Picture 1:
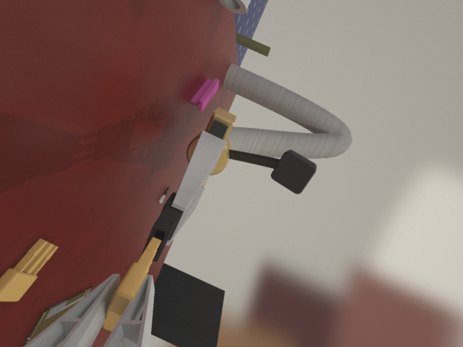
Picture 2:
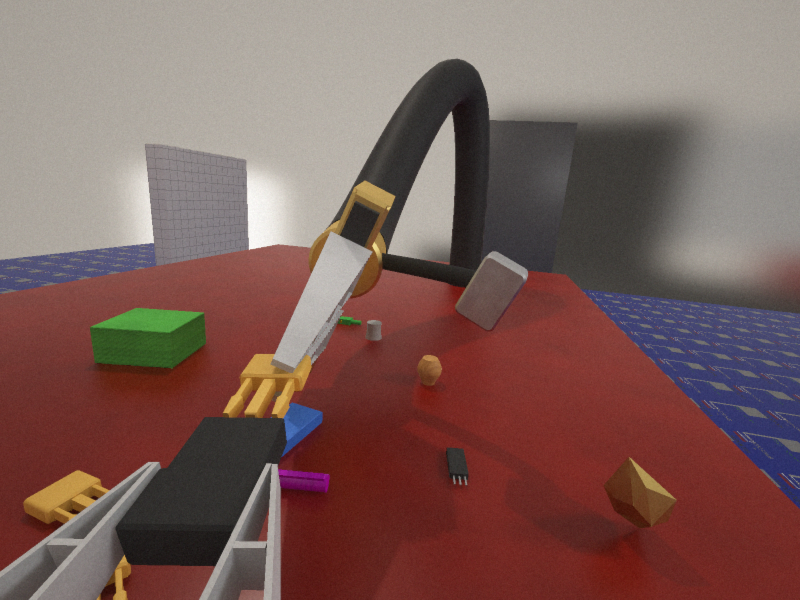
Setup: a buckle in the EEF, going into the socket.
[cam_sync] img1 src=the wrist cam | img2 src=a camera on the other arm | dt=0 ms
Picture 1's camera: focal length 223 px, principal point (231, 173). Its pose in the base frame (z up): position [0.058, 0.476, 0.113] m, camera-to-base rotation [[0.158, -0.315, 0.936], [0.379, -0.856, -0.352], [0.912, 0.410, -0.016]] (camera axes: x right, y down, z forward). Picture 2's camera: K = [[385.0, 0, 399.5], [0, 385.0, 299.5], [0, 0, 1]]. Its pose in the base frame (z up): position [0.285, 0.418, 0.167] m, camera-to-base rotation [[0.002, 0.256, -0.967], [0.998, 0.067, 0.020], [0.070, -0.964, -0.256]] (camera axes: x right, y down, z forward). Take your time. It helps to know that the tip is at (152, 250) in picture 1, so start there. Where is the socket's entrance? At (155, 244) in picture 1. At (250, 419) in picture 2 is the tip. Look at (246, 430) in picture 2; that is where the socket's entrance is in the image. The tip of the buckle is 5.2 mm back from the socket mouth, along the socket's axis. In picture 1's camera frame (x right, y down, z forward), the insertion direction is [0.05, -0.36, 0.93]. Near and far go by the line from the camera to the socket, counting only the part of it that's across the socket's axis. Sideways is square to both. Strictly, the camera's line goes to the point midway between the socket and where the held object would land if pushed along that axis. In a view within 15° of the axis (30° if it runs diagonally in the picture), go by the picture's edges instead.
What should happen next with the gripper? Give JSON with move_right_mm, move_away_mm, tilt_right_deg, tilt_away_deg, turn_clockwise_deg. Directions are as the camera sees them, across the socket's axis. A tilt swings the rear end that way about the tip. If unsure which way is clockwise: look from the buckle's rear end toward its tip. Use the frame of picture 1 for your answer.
{"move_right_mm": -0.2, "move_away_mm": -0.3, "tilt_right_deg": 0, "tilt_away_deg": 0, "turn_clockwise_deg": 0}
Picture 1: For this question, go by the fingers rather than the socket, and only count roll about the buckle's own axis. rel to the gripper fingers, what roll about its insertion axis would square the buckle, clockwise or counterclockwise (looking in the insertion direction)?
counterclockwise
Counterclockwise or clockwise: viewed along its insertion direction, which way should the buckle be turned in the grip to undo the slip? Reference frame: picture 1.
It should be turned counterclockwise in the grip.
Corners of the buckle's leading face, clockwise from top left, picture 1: (152, 236), (161, 240), (151, 263), (143, 260)
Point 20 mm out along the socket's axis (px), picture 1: (141, 268)
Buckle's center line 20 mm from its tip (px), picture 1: (137, 276)
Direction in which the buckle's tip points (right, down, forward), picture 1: [0.05, -0.36, 0.93]
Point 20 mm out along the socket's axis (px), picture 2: (265, 395)
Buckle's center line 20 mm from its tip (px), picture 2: (268, 387)
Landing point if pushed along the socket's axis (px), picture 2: (245, 429)
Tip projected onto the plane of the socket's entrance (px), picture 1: (155, 244)
